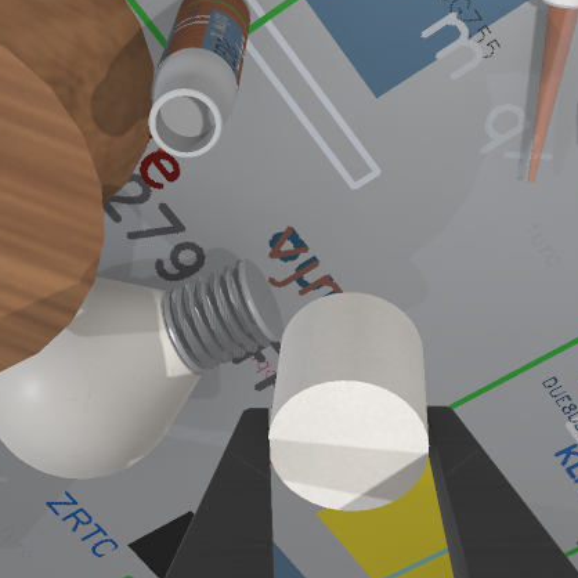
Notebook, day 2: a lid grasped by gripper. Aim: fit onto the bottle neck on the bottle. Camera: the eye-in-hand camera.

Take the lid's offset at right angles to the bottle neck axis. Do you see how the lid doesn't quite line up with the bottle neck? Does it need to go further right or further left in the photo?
It needs to go further left.
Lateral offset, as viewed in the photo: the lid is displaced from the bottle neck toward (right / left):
Right
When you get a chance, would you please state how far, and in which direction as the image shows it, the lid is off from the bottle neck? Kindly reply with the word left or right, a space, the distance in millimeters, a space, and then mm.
right 34 mm
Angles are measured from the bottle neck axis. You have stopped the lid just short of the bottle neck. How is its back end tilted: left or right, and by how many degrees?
Left, 2°
